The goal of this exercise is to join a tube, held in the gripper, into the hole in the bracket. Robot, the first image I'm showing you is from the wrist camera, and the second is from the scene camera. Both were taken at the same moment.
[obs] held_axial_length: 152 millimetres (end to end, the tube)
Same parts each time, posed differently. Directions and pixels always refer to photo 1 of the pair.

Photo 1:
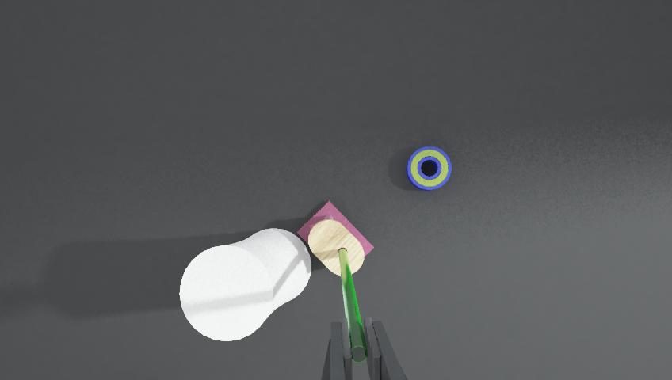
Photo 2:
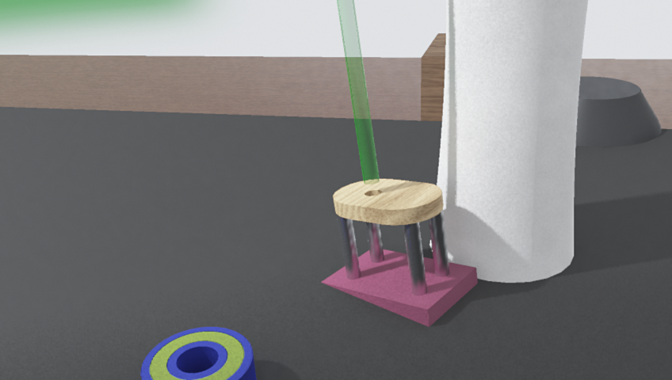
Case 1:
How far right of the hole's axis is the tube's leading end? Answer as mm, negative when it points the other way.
0
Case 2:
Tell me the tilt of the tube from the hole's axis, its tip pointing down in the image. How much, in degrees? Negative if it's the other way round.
0
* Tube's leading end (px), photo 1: [342, 253]
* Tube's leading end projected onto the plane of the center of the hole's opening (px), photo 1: [342, 252]

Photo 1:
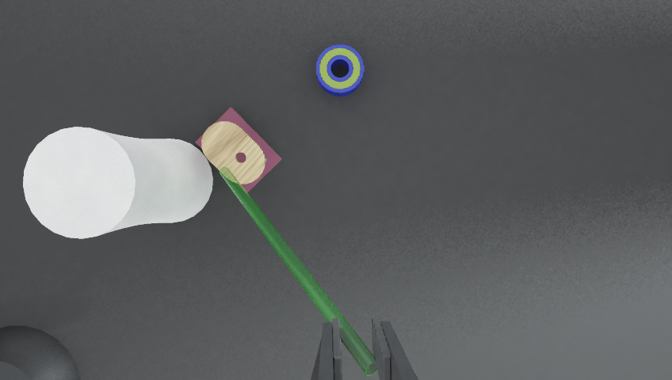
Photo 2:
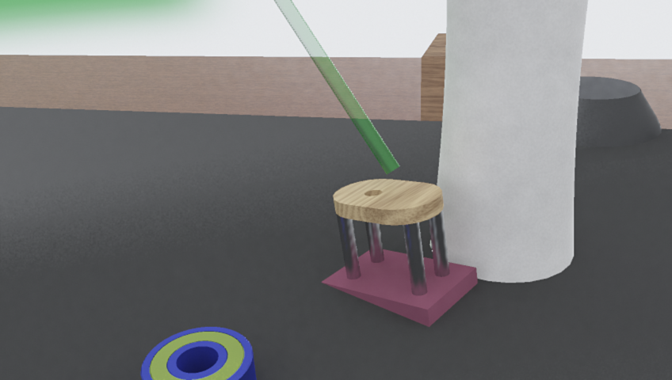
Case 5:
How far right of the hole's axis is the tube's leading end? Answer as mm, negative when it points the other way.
-9
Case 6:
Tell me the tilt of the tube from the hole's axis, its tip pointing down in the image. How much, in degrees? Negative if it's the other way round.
-18
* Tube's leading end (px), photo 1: [224, 171]
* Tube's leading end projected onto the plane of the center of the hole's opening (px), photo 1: [225, 170]

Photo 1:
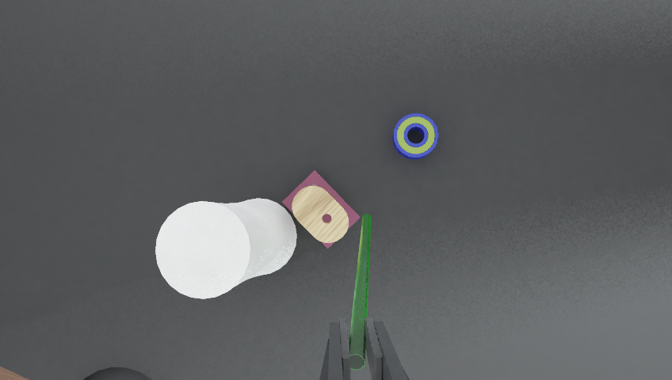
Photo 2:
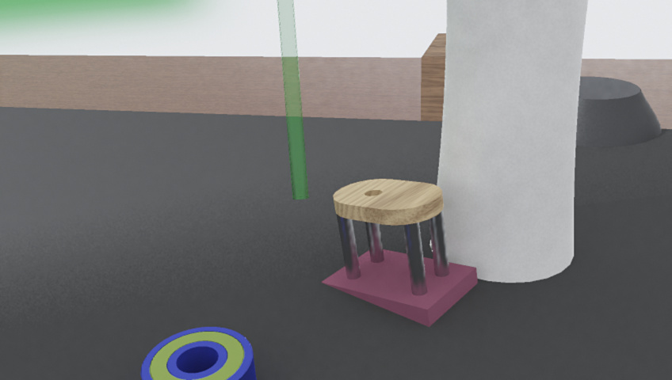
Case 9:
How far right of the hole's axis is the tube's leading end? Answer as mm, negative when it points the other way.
24
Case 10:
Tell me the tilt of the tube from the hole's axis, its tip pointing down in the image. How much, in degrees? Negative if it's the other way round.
-9
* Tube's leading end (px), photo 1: [366, 218]
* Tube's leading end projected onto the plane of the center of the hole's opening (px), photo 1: [366, 217]
